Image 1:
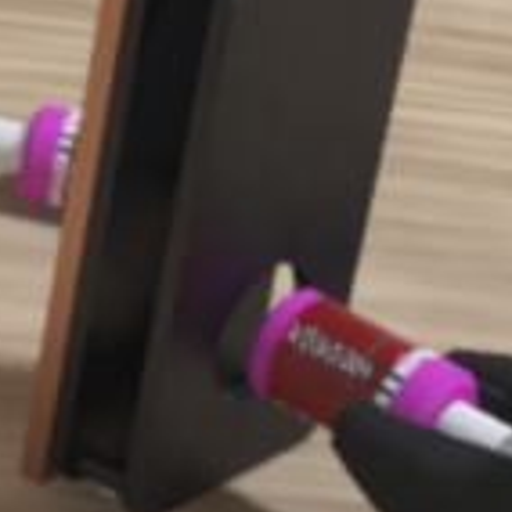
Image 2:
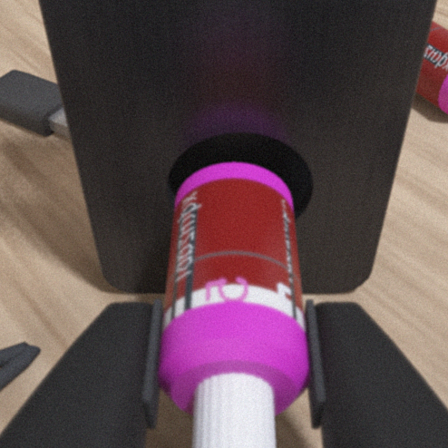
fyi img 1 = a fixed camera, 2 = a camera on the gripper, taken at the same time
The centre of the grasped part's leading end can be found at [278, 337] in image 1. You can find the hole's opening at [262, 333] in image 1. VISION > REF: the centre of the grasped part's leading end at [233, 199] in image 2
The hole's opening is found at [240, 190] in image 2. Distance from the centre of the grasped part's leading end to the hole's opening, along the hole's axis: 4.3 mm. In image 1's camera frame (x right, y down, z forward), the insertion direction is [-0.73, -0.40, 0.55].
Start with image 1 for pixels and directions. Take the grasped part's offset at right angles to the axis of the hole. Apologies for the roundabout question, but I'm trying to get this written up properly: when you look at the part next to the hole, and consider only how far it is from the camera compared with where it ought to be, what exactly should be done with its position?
Move it farther from the camera
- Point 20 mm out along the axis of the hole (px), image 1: [348, 379]
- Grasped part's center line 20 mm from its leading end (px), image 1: [365, 384]
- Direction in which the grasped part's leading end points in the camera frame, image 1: [-0.73, -0.40, 0.55]
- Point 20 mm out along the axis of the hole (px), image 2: [241, 271]
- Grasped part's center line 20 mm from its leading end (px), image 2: [233, 286]
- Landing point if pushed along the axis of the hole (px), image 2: [233, 184]
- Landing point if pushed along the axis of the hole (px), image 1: [259, 327]

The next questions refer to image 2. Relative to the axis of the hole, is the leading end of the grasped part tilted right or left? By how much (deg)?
0°
